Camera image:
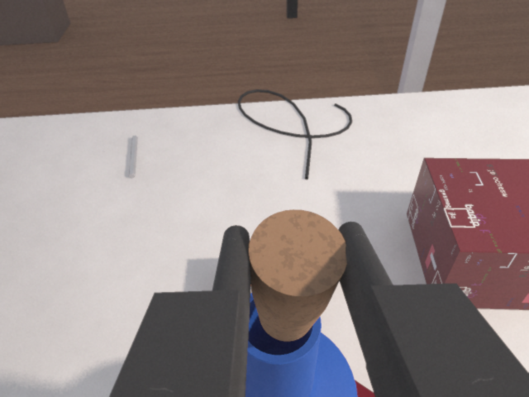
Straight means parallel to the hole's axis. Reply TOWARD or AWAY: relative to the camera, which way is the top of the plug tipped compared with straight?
TOWARD

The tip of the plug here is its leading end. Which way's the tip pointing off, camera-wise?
Away from the camera.

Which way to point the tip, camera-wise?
Toward the camera.

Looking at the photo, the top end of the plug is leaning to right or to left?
right

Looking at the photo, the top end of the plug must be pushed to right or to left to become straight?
left

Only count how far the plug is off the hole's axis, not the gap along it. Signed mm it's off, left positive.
-3 mm

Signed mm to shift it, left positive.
3 mm

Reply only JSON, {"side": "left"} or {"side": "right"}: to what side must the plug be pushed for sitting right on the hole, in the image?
{"side": "left"}
